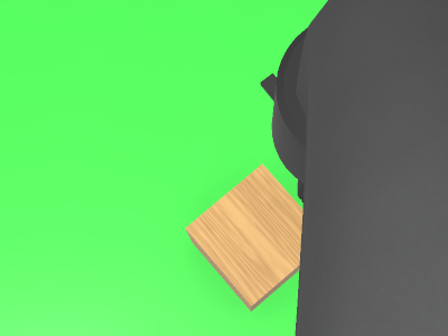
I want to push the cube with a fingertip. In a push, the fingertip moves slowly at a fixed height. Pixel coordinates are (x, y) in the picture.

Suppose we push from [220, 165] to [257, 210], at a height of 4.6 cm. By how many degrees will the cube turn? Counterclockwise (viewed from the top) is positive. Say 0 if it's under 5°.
-9
